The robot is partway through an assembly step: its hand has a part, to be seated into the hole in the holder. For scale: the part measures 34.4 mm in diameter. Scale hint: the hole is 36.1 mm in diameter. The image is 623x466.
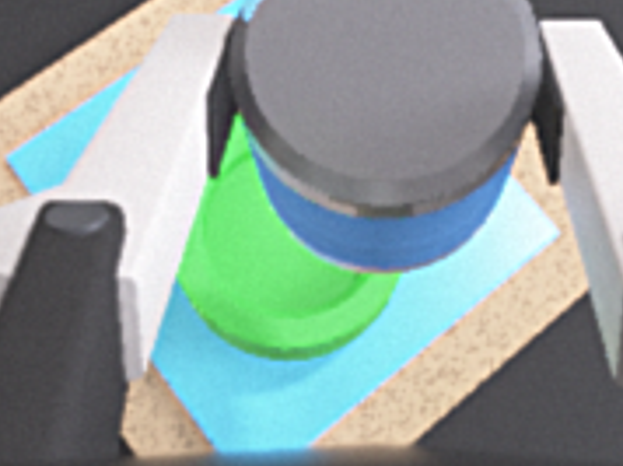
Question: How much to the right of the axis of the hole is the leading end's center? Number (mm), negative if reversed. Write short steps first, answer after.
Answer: Leading end at [383, 154], hole at [290, 219]
Gap along the axis ≈ 79.7 mm
Pushed straight in, it lands at [357, 264]
Its miss has a component of 67.9 px right
Scale that way ≈ 4.92 px/mm
Offset = 67.9 / 4.92 = 13.8 mm
Answer: 13.8

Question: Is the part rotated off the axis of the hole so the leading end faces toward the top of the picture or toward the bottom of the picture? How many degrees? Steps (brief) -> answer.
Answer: Leading end at [383, 154]
30 mm back along its center line: [385, 72]
If it were straight, that would be at [401, 80]
The difference has a component of 7.3 px toward the top of the picture
At about 8.23 px/mm, that's 7.3 / 8.23 = 0.9 mm
Its top leans asin(0.9 / 30) = 2° that way, so its leading end points toward the bottom of the picture
Answer: 2° down

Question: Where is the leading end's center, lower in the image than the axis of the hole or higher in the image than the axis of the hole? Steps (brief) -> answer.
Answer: Leading end at [383, 154], hole at [290, 219]
Gap along the axis ≈ 79.7 mm
Pushed straight in, it lands at [357, 264]
Its miss has a component of 44.0 px toward the bottom of the picture
Scale that way ≈ 4.88 px/mm
Offset = 44.0 / 4.88 = 9.0 mm
Answer: Lower

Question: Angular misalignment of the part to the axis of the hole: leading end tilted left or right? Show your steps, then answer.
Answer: Leading end at [383, 154]
30 mm back along its center line: [385, 72]
If it were straight, that would be at [401, 80]
The difference has a component of 16.0 px left
At about 8.73 px/mm, that's 16.0 / 8.73 = 1.8 mm
Its top leans asin(1.8 / 30) = 3° that way, so its leading end points right
Answer: Right
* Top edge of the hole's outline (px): [293, 135]
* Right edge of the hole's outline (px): [378, 221]
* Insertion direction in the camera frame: [-0.08, 0.37, 0.92]
